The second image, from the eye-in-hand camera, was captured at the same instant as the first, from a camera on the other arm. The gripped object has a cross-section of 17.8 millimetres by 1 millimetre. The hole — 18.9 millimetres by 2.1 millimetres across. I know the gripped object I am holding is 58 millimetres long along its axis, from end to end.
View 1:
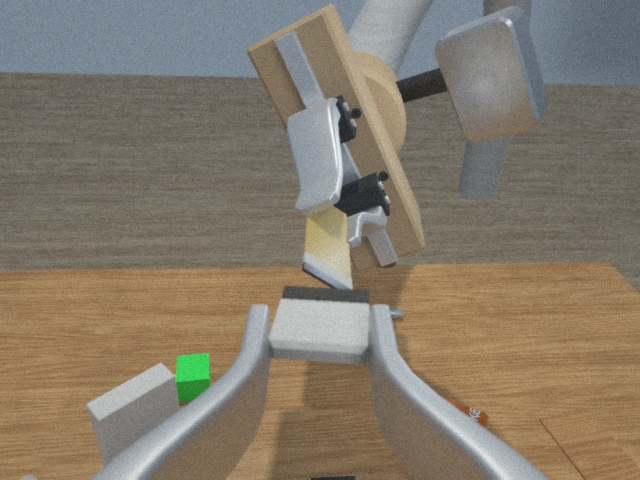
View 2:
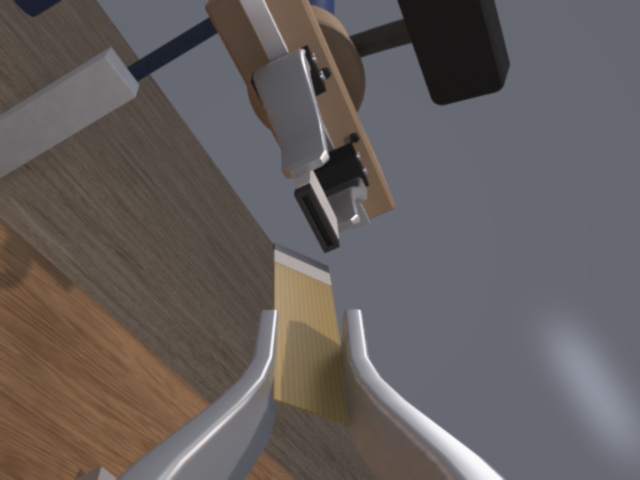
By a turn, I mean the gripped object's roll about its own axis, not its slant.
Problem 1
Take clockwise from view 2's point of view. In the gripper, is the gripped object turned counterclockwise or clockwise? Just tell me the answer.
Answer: clockwise

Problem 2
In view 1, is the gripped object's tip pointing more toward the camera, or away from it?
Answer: toward

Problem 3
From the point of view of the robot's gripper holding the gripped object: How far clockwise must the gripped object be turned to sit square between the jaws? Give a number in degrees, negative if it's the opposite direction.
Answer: -30

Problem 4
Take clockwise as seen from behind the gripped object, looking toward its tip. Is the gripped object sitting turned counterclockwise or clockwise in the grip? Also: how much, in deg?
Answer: clockwise, 30°

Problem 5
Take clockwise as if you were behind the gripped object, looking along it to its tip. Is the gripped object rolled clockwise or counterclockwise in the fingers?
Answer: clockwise
